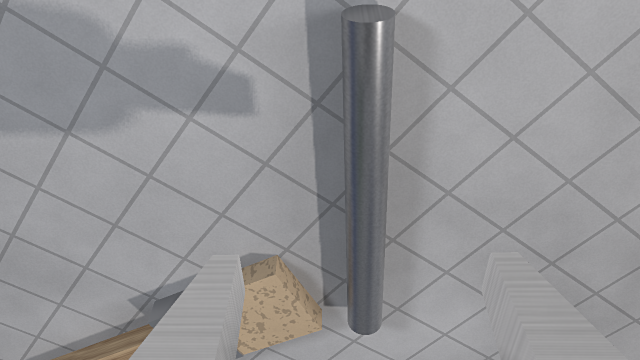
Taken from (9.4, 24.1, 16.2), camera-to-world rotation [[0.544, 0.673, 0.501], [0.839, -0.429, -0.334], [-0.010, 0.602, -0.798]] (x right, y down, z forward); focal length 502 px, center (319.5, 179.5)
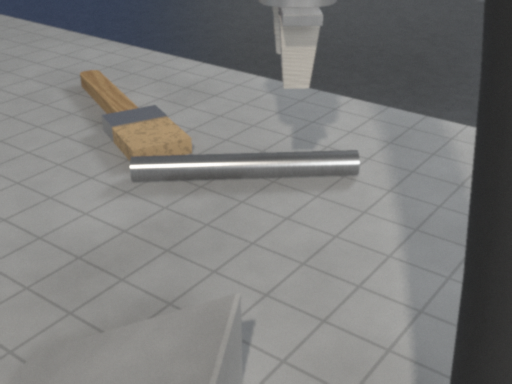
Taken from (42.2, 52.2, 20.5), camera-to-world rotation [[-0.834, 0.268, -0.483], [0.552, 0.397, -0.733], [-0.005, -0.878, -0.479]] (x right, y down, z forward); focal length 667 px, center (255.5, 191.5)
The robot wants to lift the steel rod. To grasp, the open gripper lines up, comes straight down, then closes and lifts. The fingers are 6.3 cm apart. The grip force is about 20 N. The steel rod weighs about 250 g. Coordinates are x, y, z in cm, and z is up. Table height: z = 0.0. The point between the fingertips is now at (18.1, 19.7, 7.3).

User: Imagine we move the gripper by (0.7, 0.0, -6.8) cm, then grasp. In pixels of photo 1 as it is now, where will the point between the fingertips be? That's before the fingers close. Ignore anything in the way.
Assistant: (362, 146)

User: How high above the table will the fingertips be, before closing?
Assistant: 0.5 cm

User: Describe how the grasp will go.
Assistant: It's held firmly, and lifts cleanly.
